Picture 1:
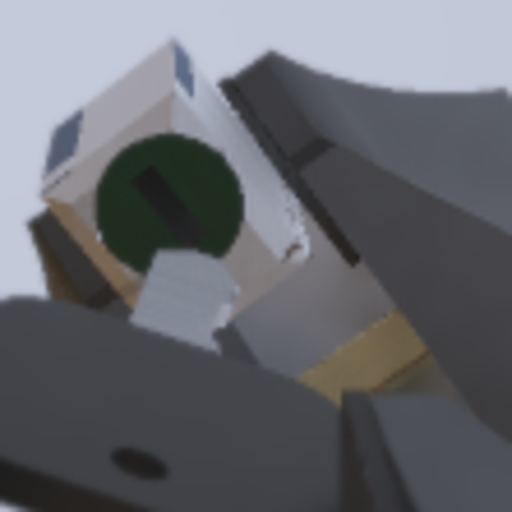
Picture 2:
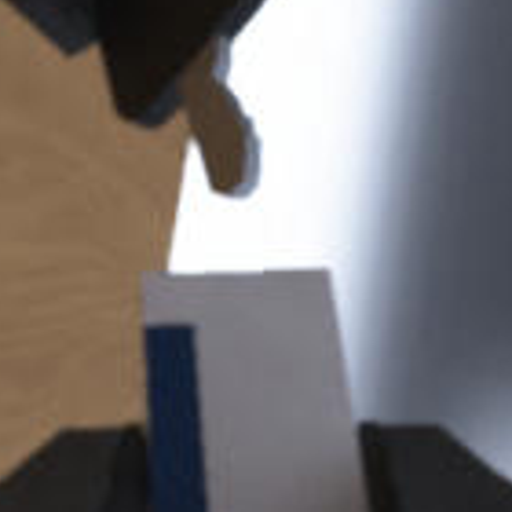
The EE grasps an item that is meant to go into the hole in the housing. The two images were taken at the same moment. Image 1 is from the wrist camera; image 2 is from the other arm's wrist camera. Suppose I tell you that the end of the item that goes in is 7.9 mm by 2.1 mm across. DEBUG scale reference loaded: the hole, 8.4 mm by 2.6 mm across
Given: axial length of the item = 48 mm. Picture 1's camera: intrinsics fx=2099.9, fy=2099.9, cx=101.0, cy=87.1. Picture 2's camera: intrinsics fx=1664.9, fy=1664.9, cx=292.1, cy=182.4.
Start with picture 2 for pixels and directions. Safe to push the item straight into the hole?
Not yet. Swing the item's rear end 8° to the right, pivoting on its tip. Roll it 34° clockwise, as seen from its rear end. Move the item 0.002 m to the left and 0.002 m away from the viewer. Then push it straight in.
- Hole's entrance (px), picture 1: (169, 207)
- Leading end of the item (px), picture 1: (202, 266)
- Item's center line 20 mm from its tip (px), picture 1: (174, 354)
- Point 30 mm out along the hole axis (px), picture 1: (170, 304)
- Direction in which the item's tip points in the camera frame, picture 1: [0.15, -0.25, 0.96]
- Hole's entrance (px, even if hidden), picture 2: (240, 344)
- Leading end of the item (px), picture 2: (246, 190)
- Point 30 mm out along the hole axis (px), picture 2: (218, 120)
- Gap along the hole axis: 0.018 m
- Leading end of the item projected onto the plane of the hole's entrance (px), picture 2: (261, 328)
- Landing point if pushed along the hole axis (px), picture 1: (199, 213)
